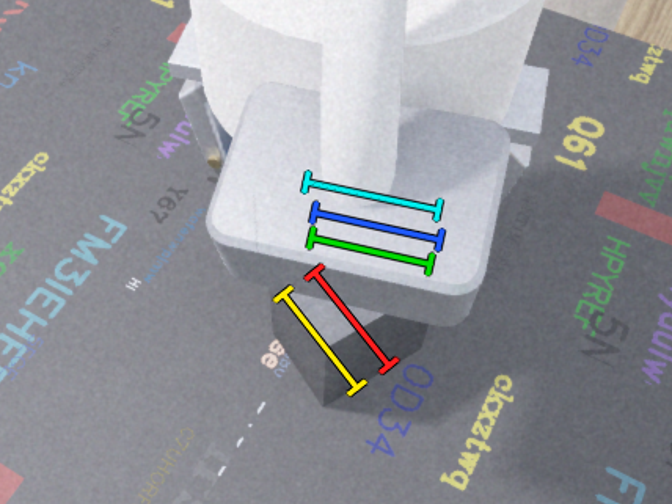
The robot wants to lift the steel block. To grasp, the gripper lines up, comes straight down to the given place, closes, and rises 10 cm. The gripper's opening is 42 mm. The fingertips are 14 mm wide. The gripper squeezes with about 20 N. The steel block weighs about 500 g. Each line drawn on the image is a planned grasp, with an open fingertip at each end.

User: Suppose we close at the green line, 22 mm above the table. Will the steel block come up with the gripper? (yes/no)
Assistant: no
